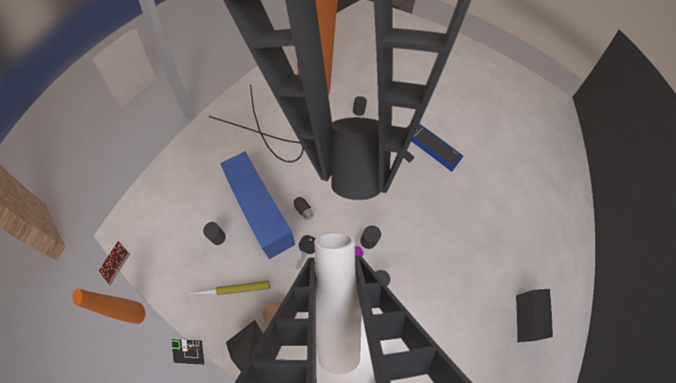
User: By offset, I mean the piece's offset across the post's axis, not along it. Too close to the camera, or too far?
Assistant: Too far.
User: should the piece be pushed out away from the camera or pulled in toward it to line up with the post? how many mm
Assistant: pulled in toward the camera, 11.0 mm
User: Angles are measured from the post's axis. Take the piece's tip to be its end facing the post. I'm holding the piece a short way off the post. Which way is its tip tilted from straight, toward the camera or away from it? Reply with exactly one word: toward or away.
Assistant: away
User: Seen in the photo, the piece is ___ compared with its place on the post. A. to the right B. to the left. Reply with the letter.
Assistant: A
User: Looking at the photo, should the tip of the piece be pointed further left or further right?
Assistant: It should be pointed further right.
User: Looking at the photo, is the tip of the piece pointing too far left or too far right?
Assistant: It's pointing too far left.
